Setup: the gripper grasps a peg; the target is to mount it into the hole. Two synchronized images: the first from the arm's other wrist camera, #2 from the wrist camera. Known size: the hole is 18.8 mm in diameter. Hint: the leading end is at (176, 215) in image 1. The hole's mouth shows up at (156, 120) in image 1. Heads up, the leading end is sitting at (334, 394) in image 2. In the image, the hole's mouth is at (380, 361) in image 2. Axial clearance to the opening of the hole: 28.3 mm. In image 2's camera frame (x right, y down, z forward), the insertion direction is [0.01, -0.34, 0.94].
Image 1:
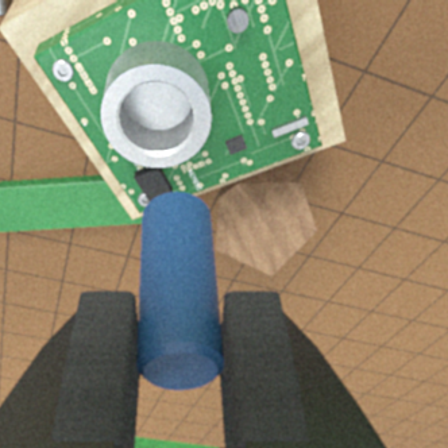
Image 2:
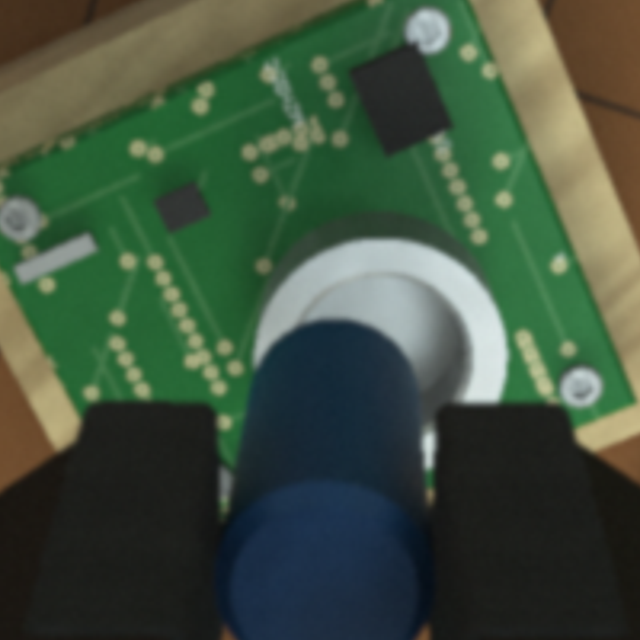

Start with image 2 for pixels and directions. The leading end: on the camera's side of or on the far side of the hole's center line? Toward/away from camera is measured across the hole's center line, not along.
Camera's side
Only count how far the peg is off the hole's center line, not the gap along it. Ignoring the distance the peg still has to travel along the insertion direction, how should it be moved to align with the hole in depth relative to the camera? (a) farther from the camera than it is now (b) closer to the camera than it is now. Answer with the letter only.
a
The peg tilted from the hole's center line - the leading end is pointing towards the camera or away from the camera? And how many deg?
1 degree away
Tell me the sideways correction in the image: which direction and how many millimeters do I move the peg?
Right, 4.7 mm
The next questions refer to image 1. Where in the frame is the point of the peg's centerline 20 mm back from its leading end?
(178, 283)
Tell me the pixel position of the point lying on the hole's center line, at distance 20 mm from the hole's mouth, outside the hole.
(154, 168)
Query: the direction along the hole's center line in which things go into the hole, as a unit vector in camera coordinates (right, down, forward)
[0.00, -0.79, 0.62]
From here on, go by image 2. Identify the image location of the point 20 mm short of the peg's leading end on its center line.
(330, 478)
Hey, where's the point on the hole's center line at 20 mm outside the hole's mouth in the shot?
(385, 428)
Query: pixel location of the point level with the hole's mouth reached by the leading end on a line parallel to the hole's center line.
(334, 303)
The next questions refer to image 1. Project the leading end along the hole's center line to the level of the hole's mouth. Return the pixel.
(176, 144)
